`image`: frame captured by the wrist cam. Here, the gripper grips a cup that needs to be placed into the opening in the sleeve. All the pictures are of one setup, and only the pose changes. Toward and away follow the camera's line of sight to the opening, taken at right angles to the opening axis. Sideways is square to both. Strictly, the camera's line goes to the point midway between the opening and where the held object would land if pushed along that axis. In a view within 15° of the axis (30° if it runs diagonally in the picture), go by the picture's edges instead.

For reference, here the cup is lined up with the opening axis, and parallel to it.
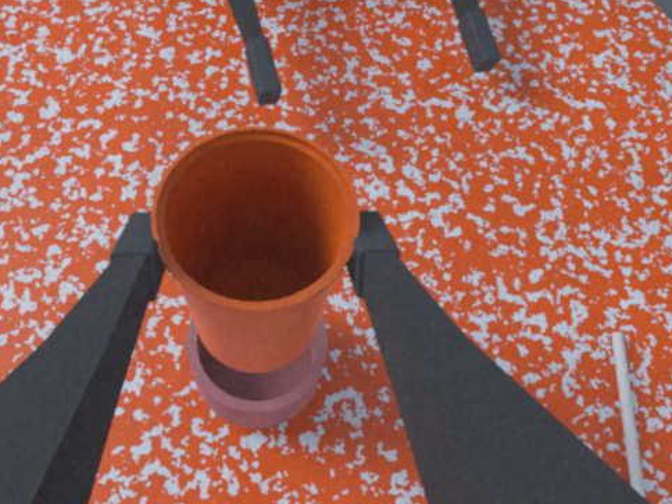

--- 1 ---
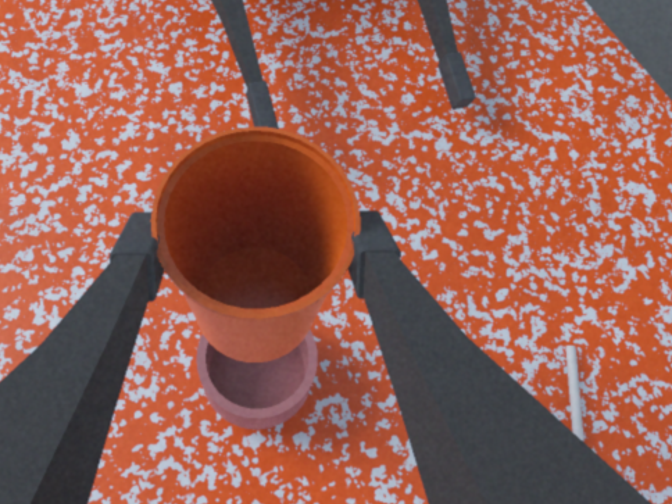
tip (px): (255, 302)
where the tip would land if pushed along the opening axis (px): (255, 357)

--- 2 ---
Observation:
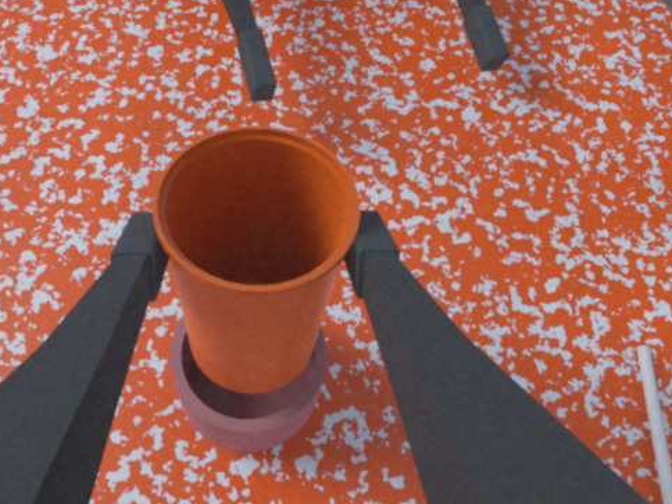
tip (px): (252, 333)
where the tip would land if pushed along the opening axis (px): (252, 343)

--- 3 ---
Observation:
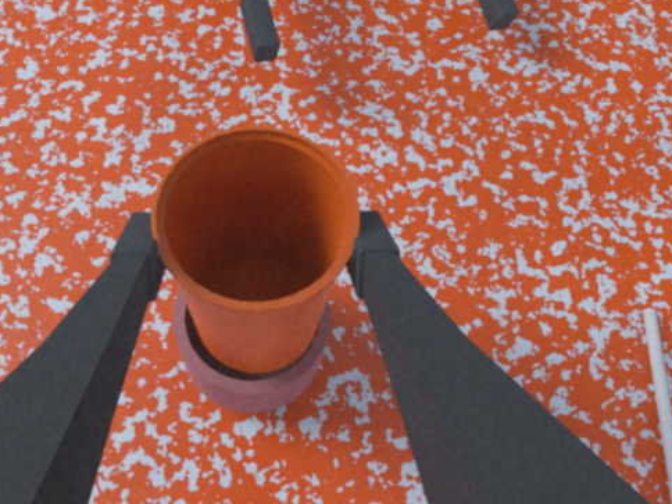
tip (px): (257, 312)
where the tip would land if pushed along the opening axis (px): (257, 313)

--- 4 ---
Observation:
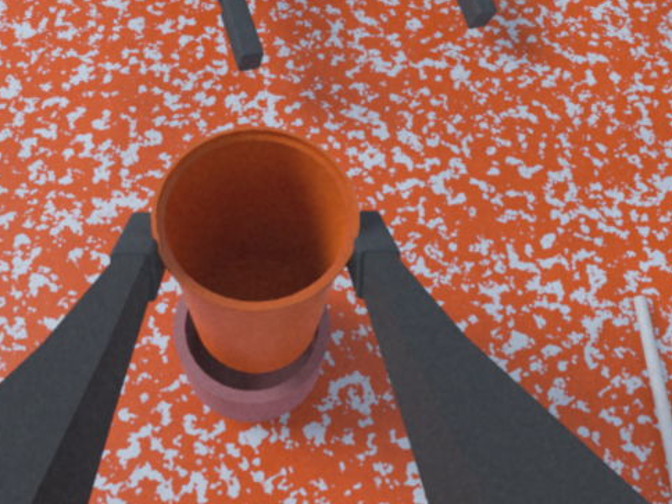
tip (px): (257, 312)
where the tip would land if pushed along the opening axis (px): (257, 316)

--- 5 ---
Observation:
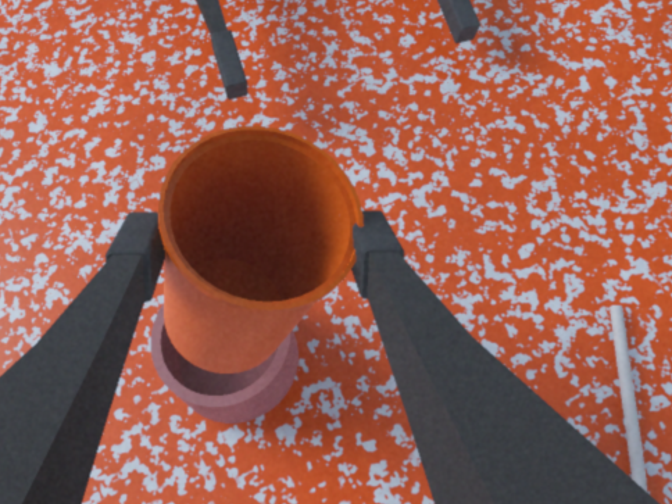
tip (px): (226, 313)
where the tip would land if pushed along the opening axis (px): (241, 339)

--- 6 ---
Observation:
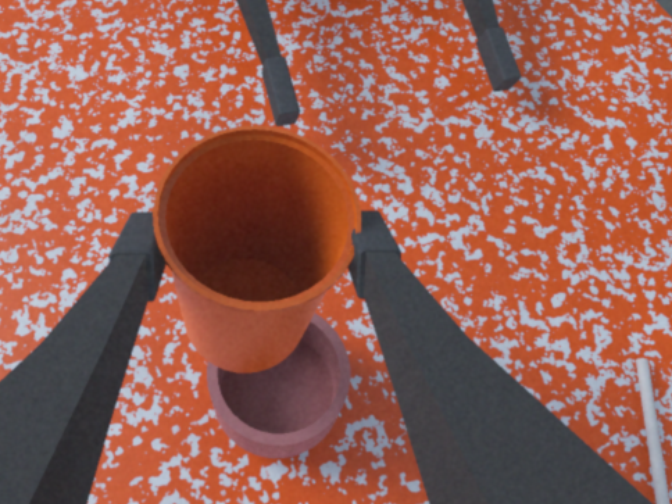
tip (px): (245, 312)
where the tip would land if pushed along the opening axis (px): (246, 340)

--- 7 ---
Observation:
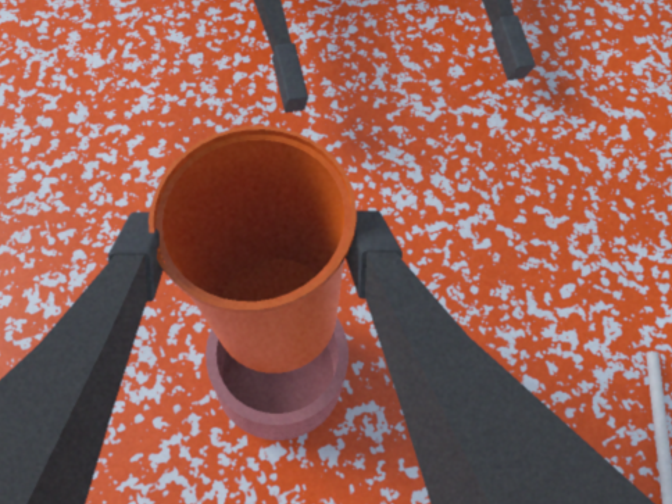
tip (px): (275, 312)
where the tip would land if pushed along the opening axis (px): (277, 339)
